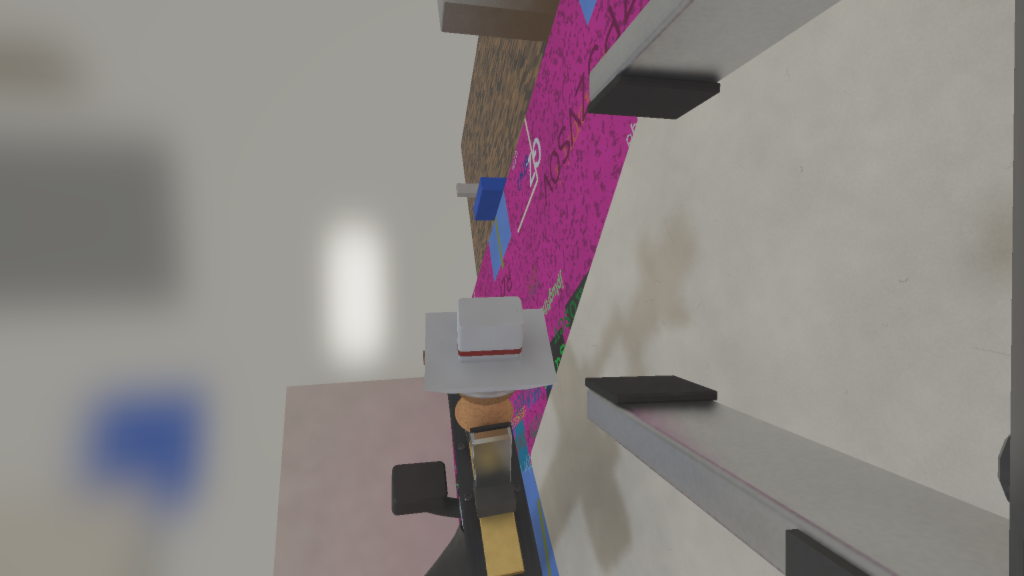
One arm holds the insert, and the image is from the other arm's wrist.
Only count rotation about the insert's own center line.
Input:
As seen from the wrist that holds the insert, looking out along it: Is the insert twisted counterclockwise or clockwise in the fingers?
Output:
Counterclockwise
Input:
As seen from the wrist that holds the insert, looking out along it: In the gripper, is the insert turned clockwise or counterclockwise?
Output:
Counterclockwise
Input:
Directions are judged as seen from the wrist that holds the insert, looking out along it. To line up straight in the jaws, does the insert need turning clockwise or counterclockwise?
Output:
Clockwise
